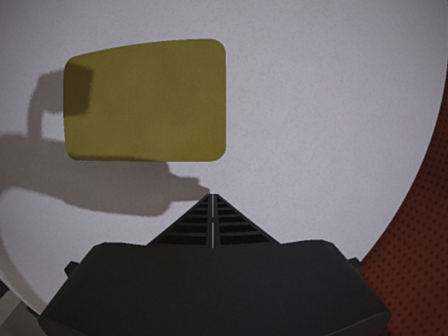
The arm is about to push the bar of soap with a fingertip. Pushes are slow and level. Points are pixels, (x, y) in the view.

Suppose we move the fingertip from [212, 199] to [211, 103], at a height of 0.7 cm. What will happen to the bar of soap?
It slides, and turns counterclockwise by about 30° (seen from above).
